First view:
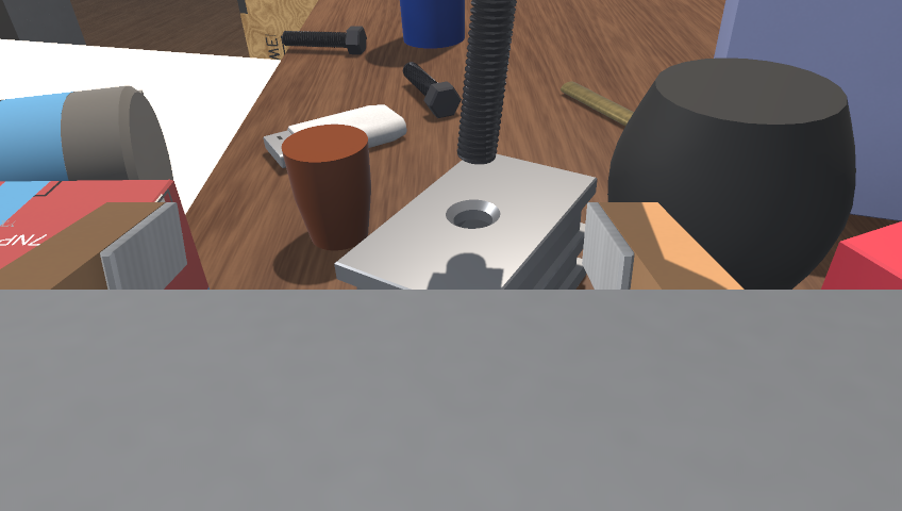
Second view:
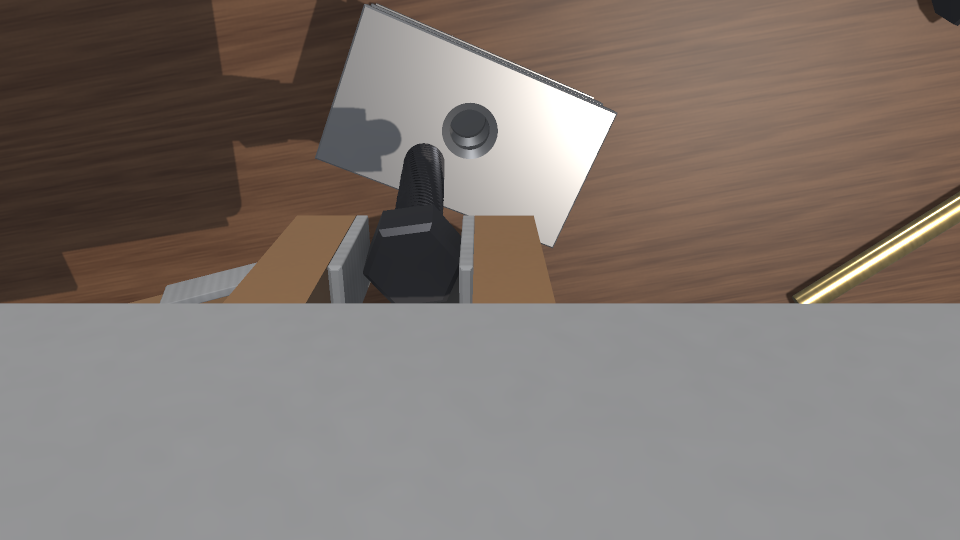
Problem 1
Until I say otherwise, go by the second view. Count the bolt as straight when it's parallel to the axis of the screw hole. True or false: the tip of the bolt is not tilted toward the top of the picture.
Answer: False

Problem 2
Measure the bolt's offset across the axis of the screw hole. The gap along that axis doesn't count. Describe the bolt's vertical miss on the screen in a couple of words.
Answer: Too far down

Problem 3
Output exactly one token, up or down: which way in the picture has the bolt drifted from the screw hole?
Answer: down

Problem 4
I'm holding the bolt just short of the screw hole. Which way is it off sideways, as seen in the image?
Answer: Left.

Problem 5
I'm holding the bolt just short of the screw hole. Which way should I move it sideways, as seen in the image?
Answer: Right.

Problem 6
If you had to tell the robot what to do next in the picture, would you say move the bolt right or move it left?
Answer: I'd say move it right.
